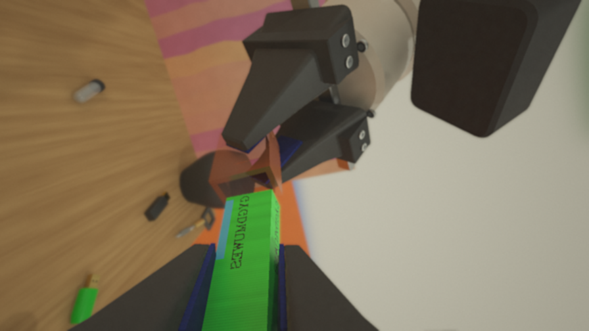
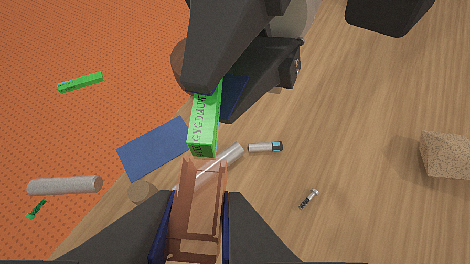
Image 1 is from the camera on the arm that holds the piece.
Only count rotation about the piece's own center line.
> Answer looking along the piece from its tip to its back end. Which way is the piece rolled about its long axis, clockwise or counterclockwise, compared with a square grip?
clockwise
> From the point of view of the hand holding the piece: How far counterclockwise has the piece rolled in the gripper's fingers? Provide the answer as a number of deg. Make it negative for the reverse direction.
19
